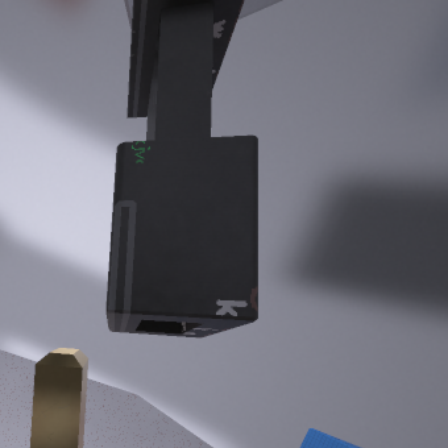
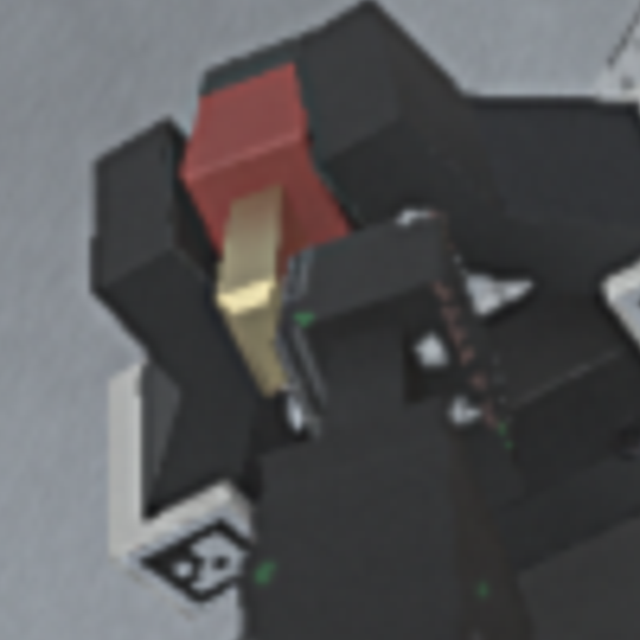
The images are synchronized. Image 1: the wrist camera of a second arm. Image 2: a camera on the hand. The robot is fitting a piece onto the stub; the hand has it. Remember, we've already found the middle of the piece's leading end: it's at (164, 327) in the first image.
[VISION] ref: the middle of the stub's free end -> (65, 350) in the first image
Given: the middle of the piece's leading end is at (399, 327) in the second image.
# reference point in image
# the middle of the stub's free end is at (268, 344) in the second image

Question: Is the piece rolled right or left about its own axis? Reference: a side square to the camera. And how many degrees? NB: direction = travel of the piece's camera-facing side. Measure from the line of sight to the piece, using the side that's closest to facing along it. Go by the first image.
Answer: 8.2 deg right
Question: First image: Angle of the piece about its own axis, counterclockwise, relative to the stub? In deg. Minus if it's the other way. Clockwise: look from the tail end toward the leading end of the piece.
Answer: -1.5
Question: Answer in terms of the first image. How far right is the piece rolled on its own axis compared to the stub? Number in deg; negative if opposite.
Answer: -1.5
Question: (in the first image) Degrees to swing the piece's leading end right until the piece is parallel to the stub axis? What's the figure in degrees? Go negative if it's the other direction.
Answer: 0.2
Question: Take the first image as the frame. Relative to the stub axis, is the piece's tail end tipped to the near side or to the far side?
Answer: Far side
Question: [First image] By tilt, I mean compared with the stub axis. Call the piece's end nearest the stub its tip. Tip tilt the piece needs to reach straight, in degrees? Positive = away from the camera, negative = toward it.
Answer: +6.9°
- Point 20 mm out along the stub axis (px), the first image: (75, 196)
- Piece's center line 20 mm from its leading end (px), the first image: (170, 173)
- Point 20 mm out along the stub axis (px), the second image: (258, 476)
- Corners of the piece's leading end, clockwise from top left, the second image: (285, 254), (438, 202), (510, 396), (363, 445)
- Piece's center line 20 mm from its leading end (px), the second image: (400, 432)
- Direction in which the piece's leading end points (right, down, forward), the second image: [-0.03, -0.29, 0.96]
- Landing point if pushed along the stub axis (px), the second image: (398, 306)
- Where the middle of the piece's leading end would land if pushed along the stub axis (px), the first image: (162, 358)
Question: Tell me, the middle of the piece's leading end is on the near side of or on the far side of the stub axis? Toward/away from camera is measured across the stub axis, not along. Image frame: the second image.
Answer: Near side
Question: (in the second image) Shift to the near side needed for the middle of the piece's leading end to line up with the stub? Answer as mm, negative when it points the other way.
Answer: -3.7
